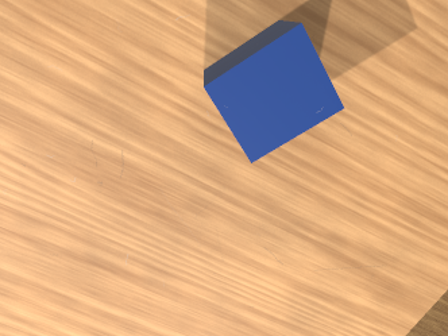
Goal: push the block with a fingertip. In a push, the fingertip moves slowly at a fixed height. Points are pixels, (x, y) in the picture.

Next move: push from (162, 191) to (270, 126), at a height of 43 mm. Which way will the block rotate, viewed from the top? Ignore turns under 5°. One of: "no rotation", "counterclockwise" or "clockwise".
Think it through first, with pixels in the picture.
In the picture, it goes mostly right.
The center of mass is at (266, 87). Projected to the push's height, it's at (270, 92).
The push's line passes below the center of mass.
Pushing right, below the center of mass, turns it counterclockwise.
Answer: counterclockwise
